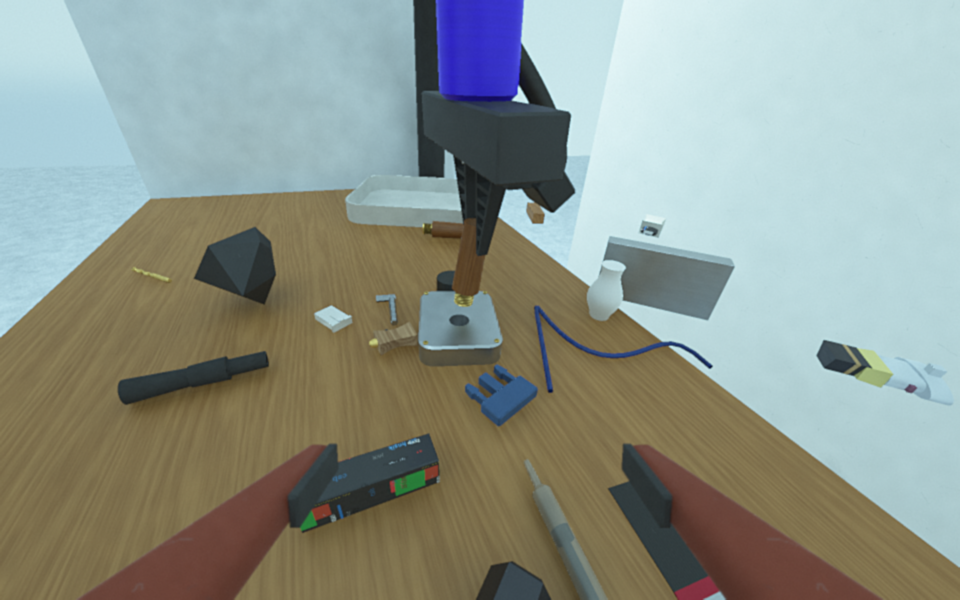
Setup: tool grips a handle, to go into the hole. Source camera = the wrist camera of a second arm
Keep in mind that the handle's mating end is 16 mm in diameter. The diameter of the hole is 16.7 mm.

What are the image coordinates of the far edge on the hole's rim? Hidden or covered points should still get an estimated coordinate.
[459, 314]

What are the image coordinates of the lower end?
[463, 302]

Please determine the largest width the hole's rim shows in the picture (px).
20 px

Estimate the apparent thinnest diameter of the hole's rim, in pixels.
12 px

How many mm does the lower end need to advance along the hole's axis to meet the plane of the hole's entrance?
12.1 mm

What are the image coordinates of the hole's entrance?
[459, 320]

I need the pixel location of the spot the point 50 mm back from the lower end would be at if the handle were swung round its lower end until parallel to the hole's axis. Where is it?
[465, 246]

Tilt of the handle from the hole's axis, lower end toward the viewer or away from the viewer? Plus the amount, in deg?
Toward, 3°

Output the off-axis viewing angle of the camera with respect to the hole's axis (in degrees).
54°

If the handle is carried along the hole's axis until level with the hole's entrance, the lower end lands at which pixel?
[462, 314]

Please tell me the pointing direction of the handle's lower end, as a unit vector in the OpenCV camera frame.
[-0.18, 0.86, 0.48]

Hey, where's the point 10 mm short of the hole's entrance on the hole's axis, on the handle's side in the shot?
[459, 310]

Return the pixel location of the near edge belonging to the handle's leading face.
[463, 306]

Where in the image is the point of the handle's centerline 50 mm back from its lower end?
[473, 245]

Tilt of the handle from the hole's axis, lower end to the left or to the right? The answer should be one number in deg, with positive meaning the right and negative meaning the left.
-7

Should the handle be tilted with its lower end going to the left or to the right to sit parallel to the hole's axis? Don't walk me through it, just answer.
Right

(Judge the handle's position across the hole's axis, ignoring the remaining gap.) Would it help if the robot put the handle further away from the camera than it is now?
No

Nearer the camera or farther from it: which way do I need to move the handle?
Nearer the camera.
